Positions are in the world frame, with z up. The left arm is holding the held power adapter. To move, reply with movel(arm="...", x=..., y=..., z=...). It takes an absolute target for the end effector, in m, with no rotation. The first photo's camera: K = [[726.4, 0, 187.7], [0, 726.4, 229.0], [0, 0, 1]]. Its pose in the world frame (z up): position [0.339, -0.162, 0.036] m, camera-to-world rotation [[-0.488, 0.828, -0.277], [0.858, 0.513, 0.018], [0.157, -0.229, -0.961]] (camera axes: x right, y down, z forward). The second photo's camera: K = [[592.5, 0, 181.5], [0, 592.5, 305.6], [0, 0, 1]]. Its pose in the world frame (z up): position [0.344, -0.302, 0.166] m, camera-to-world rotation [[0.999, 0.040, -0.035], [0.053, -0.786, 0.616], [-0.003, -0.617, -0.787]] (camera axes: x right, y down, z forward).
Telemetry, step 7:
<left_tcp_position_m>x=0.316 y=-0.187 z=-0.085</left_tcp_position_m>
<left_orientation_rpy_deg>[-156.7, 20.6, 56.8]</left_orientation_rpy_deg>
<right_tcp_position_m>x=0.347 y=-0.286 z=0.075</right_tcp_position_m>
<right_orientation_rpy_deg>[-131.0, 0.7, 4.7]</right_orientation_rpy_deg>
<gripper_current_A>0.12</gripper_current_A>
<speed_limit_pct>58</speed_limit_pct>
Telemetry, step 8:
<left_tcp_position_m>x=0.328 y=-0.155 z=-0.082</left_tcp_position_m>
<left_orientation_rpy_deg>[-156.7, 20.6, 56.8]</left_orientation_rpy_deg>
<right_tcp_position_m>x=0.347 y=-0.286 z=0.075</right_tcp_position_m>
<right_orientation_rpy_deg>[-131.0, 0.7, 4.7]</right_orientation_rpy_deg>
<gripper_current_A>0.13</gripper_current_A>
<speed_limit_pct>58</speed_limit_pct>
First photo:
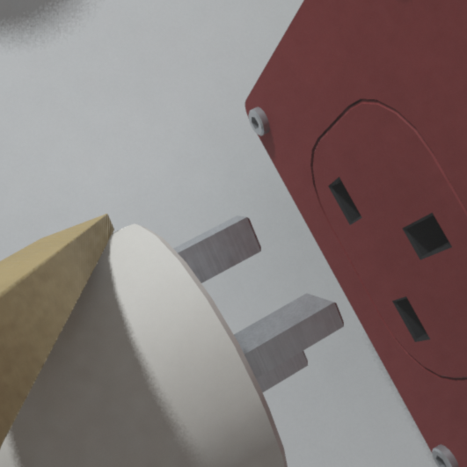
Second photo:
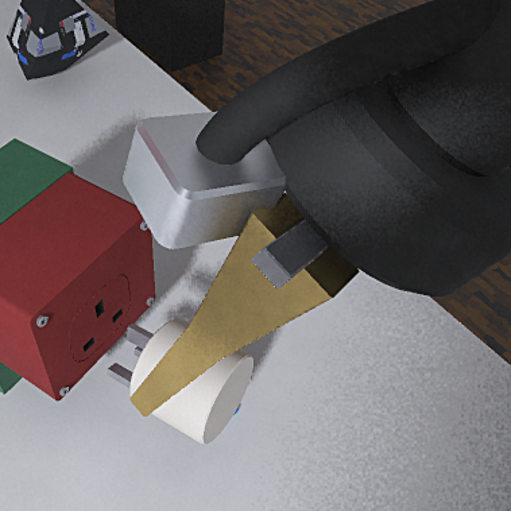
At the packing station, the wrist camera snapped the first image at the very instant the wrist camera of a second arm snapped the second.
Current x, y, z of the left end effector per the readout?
x=0.328 y=-0.155 z=-0.082
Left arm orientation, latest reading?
[-156.7, 20.6, 56.8]
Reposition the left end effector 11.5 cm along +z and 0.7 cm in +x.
movel(arm="left", x=0.335, y=-0.155, z=0.033)
